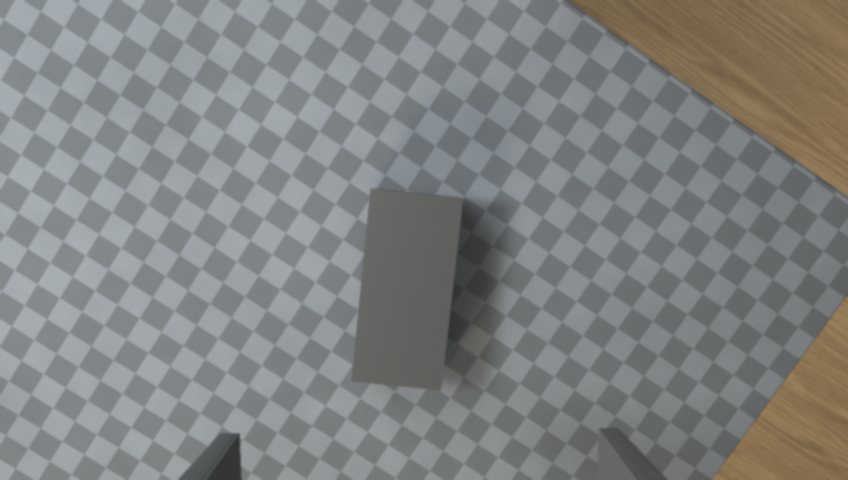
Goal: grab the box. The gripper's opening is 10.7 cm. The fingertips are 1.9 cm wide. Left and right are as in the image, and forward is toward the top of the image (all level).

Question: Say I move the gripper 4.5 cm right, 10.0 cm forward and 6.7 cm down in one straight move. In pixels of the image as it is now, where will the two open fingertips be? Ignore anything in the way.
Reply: (396, 141) and (663, 138)

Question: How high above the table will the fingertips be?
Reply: 3.9 cm

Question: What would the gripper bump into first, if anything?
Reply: Nothing

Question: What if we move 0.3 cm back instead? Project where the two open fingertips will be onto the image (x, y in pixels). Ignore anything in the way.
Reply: (241, 471) and (597, 466)

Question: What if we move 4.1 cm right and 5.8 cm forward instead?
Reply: (376, 270) and (743, 266)

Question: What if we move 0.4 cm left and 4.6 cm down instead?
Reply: (268, 404) and (550, 400)

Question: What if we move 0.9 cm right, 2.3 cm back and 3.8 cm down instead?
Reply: (299, 471) and (587, 467)

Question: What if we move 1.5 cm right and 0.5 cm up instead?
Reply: (288, 471) and (655, 466)

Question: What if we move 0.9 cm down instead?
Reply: (250, 449) and (588, 444)
